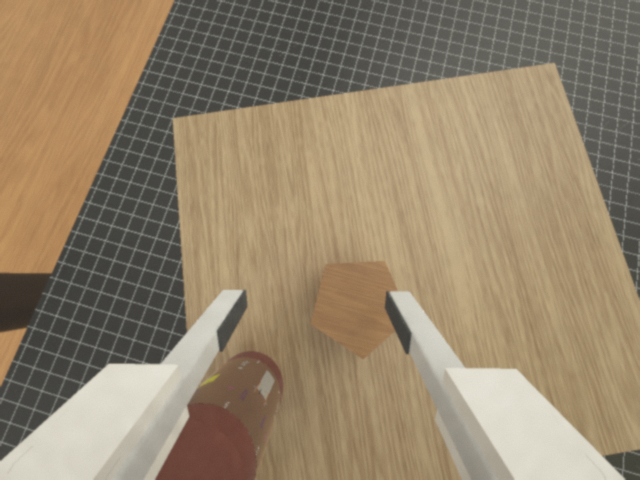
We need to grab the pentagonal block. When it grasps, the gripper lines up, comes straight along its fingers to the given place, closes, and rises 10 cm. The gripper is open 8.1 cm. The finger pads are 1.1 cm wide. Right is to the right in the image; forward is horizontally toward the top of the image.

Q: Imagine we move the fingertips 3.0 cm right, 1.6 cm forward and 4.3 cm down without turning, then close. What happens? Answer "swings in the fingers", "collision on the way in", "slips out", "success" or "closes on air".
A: success
